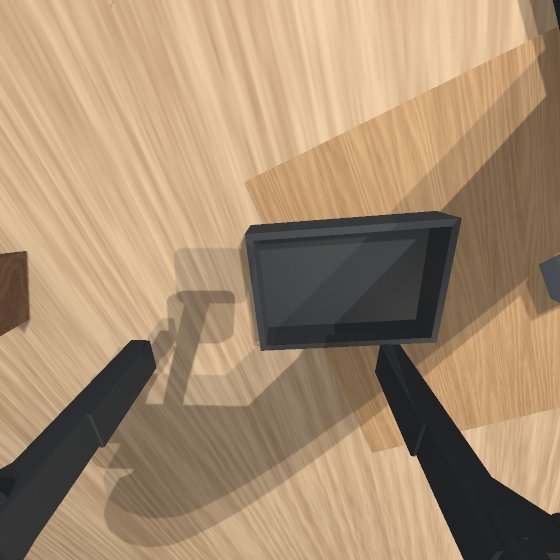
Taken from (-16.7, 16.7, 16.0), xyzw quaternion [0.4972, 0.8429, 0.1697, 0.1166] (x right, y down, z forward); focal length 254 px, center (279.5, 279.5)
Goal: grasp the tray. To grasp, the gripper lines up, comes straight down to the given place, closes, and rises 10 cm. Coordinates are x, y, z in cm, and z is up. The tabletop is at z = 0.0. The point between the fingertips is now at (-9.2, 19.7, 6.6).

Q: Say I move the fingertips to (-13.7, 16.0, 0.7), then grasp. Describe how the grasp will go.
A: A finger hits the tray on the way in.
